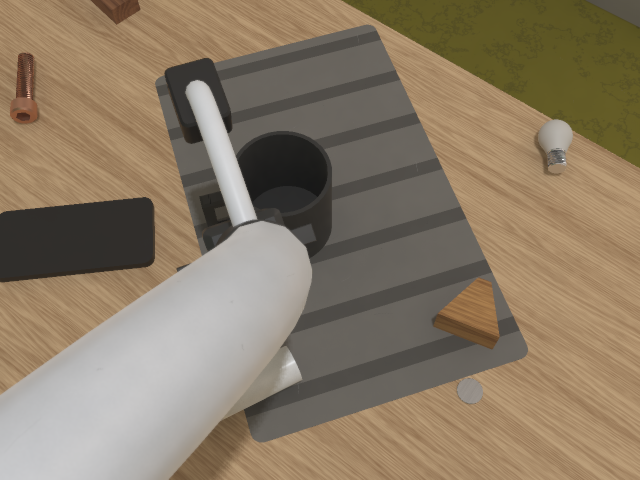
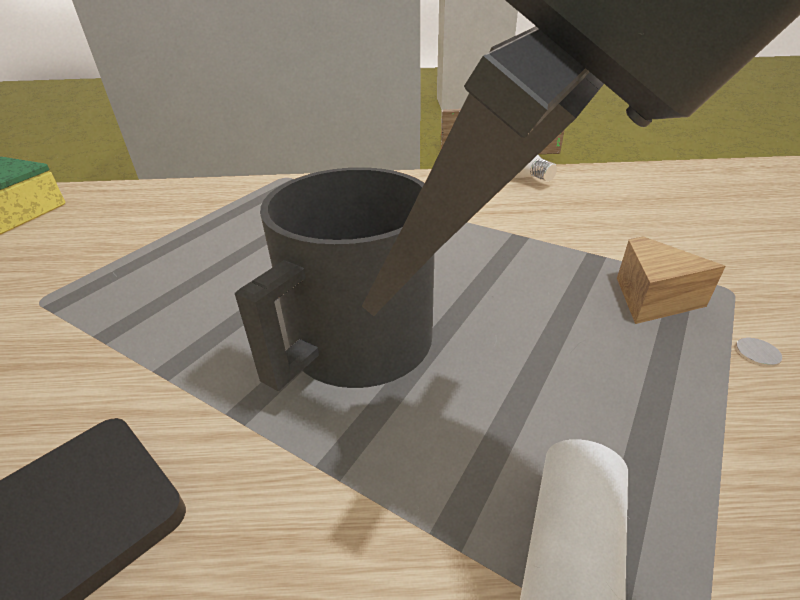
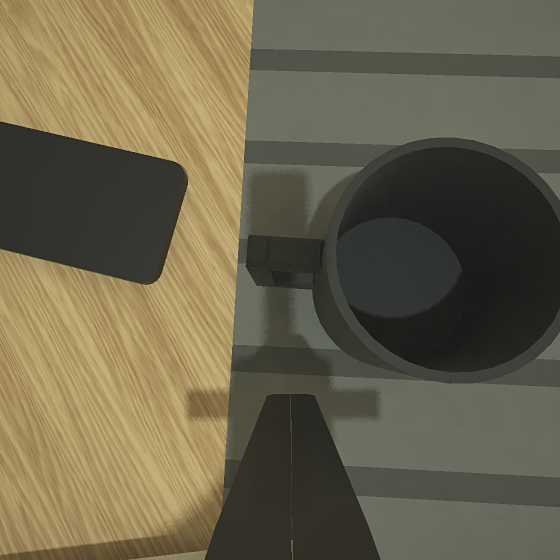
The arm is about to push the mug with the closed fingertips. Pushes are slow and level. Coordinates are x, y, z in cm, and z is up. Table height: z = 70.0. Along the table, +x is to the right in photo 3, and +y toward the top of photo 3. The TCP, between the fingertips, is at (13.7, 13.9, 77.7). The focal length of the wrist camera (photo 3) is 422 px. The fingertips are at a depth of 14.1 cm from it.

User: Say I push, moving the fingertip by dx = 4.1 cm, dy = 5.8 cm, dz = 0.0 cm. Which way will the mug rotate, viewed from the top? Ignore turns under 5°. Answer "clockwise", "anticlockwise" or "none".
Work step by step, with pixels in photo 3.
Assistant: The push goes from (290, 399) to (407, 228).
In photo 3, it goes mostly up.
The center of mass is at (395, 277). Projected to the push's height, it's at (424, 259).
The push's line passes left of the center of mass.
Pushing up, left of the center of mass, turns it clockwise.
Answer: clockwise
